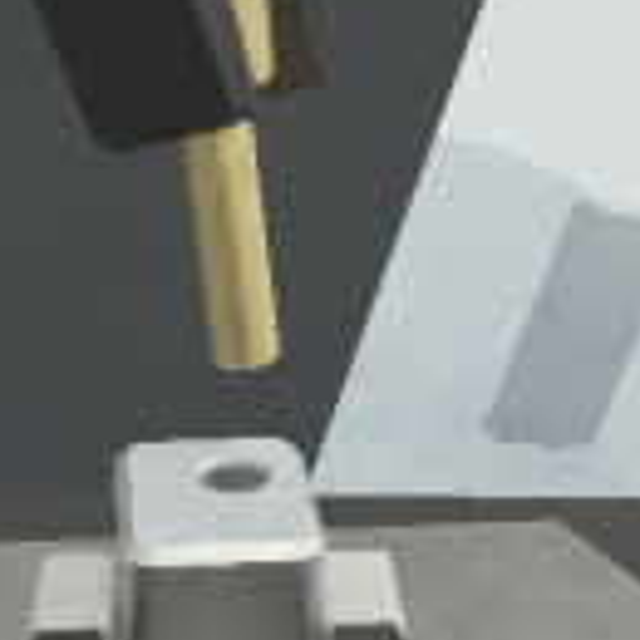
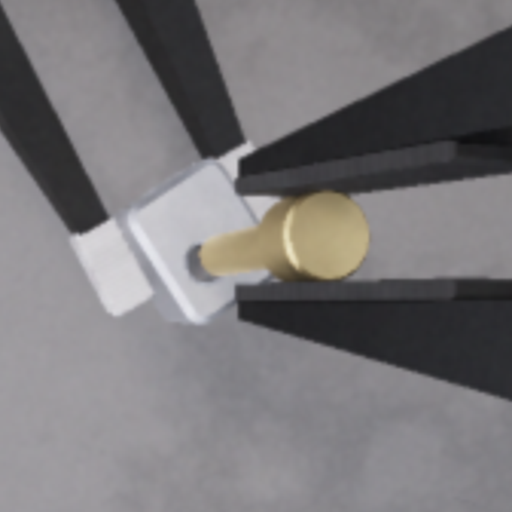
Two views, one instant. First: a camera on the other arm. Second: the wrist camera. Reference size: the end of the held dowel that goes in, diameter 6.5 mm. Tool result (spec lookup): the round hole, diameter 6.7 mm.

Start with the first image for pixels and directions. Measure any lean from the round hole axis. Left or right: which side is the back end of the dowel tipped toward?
Left

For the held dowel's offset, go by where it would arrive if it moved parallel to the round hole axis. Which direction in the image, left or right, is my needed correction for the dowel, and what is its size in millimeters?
Left, 1.2 mm

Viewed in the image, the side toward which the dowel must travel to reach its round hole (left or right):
Left

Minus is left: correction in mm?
-1.2 mm

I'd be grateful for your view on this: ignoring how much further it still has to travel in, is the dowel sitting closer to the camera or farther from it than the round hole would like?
closer

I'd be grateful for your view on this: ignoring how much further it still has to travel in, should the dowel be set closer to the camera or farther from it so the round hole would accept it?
farther

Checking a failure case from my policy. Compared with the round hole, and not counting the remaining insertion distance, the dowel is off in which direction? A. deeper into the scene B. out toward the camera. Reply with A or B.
B
